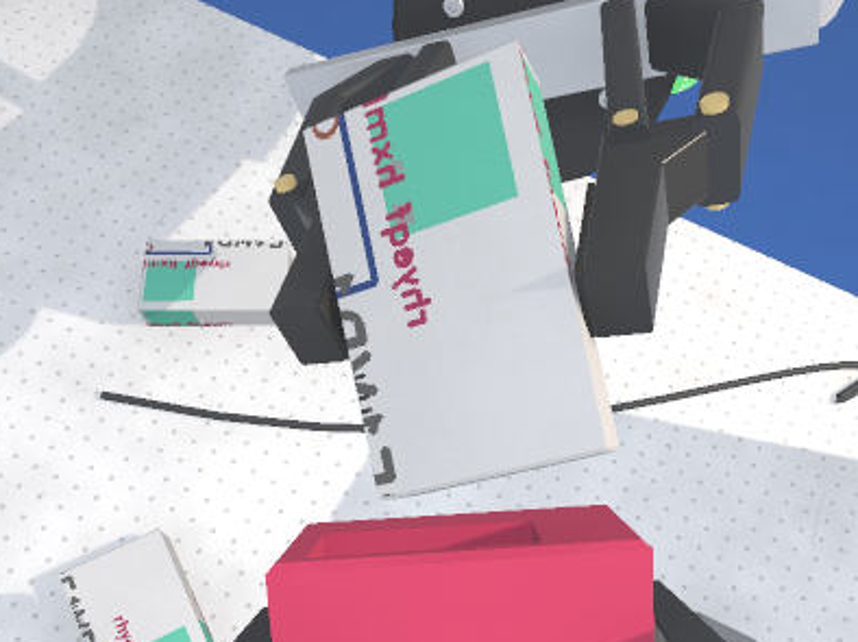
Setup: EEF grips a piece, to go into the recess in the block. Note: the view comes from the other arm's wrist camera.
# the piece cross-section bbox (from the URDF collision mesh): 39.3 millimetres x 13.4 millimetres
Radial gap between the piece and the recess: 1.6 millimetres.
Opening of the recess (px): (426, 538)
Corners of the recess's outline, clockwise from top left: (323, 534), (531, 520), (542, 542), (306, 557)
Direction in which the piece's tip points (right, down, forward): [0.21, 0.98, -0.04]
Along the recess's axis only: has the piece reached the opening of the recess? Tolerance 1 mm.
No
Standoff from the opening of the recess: 14.0 mm
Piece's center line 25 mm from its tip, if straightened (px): (492, 325)
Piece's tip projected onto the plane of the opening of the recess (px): (504, 556)
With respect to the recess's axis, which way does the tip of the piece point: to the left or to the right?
Right
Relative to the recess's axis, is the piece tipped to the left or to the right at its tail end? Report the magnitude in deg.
Left, 8°
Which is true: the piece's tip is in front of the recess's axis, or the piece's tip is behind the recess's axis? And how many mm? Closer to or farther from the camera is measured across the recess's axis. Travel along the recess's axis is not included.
In front, 15.7 mm
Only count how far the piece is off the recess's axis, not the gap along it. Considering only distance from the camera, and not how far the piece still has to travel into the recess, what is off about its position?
It is too close to the camera
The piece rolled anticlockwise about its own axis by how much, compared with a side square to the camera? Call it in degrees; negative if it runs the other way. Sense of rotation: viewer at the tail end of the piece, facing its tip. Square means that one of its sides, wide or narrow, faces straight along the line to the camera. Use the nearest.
-18
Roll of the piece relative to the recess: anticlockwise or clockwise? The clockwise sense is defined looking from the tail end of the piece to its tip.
Clockwise
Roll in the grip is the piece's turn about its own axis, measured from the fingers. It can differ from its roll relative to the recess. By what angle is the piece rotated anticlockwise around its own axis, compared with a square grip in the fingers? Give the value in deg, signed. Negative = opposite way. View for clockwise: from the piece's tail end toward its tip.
-1
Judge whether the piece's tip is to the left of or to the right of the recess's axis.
Right
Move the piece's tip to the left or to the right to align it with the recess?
Left
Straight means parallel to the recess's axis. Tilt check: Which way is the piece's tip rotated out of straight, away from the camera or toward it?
The tip is rotated 12° toward the camera.
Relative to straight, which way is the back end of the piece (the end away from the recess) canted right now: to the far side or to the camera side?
Far side
